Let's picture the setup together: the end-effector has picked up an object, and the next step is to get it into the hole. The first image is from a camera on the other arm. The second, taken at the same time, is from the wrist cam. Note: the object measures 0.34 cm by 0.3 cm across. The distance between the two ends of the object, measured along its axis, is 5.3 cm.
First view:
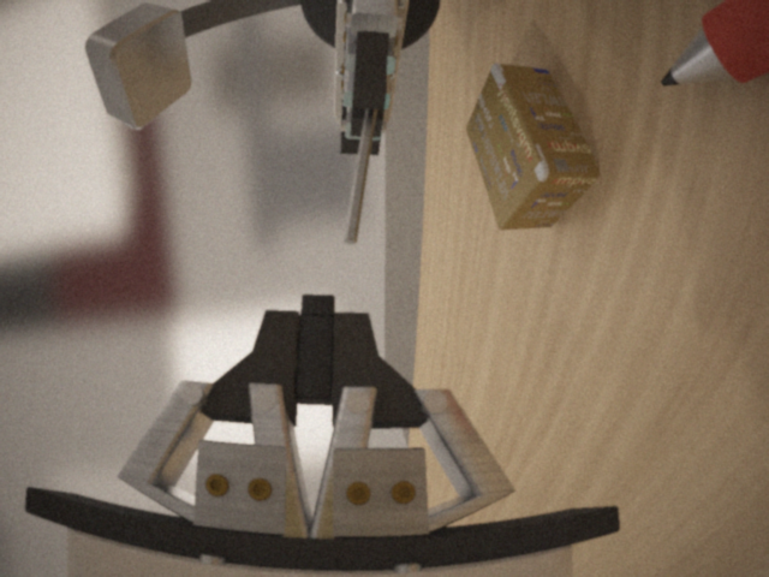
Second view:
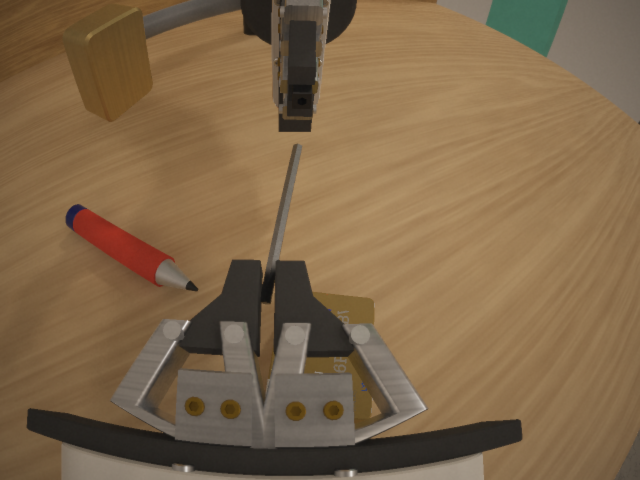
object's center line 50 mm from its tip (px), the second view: (267, 292)
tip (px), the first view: (350, 242)
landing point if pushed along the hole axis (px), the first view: (348, 298)
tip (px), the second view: (297, 146)
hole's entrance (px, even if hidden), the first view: (318, 300)
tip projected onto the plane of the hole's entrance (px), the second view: (297, 116)
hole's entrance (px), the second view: (302, 101)
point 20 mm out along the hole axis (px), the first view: (323, 231)
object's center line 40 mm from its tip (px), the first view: (369, 123)
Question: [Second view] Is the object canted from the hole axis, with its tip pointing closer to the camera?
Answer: yes
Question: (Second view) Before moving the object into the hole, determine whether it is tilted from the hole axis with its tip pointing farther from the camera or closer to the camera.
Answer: closer
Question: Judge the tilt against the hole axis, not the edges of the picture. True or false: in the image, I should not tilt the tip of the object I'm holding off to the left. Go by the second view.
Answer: False
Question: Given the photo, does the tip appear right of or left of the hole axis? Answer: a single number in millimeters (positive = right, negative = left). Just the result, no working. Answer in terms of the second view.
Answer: -1.8
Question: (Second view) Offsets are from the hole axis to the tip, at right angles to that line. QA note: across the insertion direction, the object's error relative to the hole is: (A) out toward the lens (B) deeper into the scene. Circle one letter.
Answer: B
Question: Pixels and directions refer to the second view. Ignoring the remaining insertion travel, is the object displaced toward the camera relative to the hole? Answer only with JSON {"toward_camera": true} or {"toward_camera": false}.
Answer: {"toward_camera": false}
